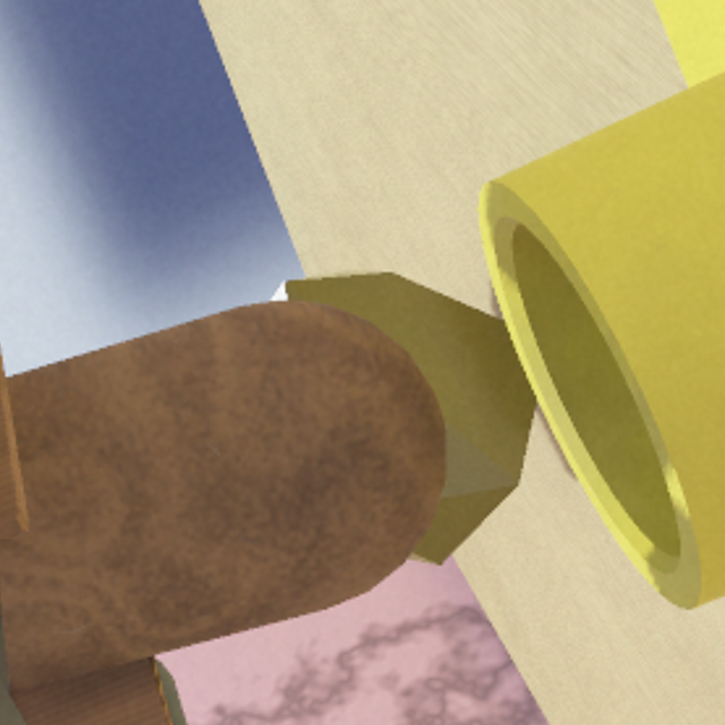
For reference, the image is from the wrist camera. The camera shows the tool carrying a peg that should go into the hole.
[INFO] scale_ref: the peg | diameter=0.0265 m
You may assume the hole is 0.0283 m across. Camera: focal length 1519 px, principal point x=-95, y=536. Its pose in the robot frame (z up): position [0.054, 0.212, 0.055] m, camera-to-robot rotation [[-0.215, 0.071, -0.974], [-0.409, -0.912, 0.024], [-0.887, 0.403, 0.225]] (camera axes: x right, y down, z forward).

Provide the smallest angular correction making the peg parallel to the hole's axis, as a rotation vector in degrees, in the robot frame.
[8, -4, 0]
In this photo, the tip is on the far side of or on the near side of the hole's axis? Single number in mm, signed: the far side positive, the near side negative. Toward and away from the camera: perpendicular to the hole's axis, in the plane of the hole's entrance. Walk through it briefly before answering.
Tip at x=435, y=413, hole at x=581, y=395
Gap along the axis ≈ 9.7 mm
Pushed straight in, it lands at x=550, y=363
Its miss has a component of 14.3 px to the far side
Scale that way ≈ 2.54 px/mm
Offset = 14.3 / 2.54 = 5.6 mm
Answer: 5.6
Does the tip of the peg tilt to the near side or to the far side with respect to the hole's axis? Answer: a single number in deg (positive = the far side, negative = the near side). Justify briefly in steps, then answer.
If it were straight, the peg would be seen about 84° from end-on
It's seen about 80° from end-on
Its tail end leans 84 - 80 = 4° to the near side, so its tip points to the far side
Answer: 4
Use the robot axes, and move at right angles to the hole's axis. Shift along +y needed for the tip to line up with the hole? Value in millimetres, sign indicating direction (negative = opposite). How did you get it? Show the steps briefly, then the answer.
Move toward the bottom of the picture ≈ 3.3 mm, along [0.05, -1.00, 0.00]
Move to the far side ≈ -5.6 mm, along [-1.00, -0.05, 0.00]
y: 3.3 × -1.0 + -5.6 × -0.05 = -3.0 mm
Answer: -3.0
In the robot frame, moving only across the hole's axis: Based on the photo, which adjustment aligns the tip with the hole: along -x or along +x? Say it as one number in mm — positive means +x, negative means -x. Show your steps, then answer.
Move toward the bottom of the picture ≈ 3.3 mm, along [0.05, -1.00, 0.00]
Move to the far side ≈ -5.6 mm, along [-1.00, -0.05, 0.00]
x: 3.3 × 0.05 + -5.6 × -1.0 = 5.8 mm
Answer: 5.8
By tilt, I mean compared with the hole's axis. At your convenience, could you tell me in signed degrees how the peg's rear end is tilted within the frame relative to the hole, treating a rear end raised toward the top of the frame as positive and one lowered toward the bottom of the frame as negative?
+8°
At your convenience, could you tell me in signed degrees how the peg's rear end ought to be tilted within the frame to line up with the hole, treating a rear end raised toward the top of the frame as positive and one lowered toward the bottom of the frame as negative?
-8°
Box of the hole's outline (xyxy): [500, 229, 673, 560]
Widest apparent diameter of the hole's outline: 368 px
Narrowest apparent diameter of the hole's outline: 76 px
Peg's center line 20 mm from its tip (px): x=199, y=481
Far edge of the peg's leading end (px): x=430, y=416
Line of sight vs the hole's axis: 79°
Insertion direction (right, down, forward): [0.89, -0.40, -0.23]
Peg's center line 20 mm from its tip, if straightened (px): x=210, y=512
